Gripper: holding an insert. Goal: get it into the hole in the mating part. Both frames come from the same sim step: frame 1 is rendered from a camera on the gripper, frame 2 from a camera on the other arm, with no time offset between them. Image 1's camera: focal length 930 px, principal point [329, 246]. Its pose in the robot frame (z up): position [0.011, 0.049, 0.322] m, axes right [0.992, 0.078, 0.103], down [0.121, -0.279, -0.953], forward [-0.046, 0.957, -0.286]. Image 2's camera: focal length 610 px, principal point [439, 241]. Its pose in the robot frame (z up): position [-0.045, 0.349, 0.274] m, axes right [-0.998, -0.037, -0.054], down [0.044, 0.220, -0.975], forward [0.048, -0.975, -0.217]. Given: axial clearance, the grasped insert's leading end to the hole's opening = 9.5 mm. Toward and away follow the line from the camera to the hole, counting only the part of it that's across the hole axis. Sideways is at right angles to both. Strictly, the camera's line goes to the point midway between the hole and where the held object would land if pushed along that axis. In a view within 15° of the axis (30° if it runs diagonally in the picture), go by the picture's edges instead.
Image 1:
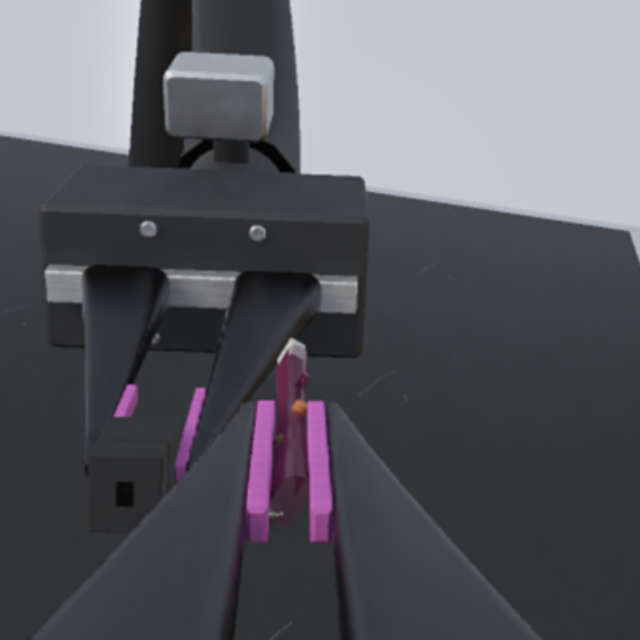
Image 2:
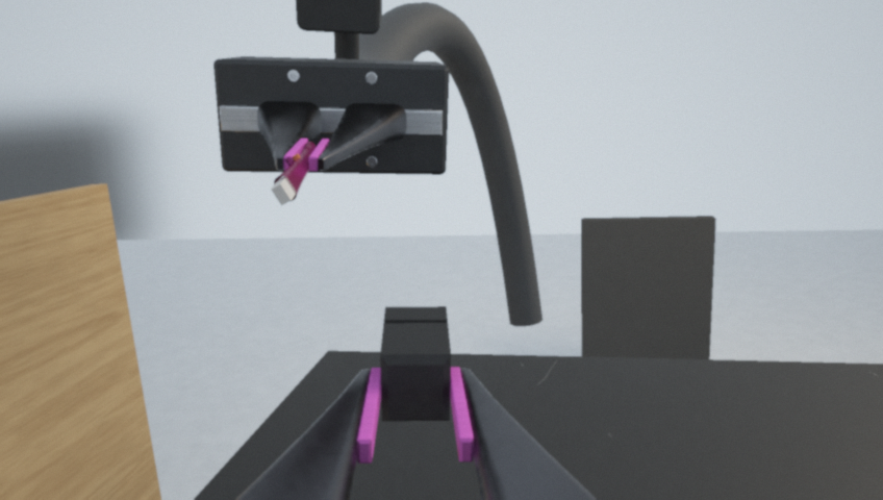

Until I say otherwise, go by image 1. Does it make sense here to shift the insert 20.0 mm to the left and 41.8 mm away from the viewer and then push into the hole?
No. Tilt the insert's rear end 2.5° to the left, pivoting on its tip. Twist it 29.1° anticlockwise, as seen from its rear end. Then make that move, and guide it straight in.

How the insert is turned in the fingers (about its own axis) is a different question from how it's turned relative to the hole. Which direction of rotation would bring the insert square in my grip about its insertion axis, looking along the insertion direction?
Counterclockwise
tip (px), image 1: [291, 352]
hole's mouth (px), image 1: [124, 495]
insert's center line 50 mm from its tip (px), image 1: [289, 468]
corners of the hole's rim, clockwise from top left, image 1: [116, 482], [133, 482], [133, 508], [116, 507]
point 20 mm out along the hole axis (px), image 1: [100, 542]
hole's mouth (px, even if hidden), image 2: [415, 336]
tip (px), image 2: [280, 194]
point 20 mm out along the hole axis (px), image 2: [415, 300]
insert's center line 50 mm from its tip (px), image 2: [308, 156]
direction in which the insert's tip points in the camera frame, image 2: [0.07, 0.31, -0.95]
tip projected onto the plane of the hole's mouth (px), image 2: [272, 206]
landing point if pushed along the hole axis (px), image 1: [293, 339]
